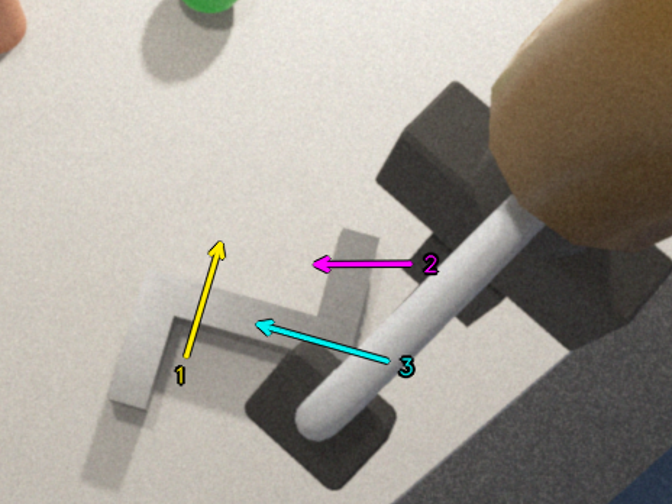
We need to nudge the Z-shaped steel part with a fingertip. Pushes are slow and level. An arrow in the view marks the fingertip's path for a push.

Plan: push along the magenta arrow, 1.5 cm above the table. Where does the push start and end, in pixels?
From [410, 263] to [316, 264]

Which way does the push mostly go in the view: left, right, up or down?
left

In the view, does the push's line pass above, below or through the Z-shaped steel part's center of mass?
Above it

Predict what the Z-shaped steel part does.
It slides, and turns counterclockwise by about 10° (seen from above).
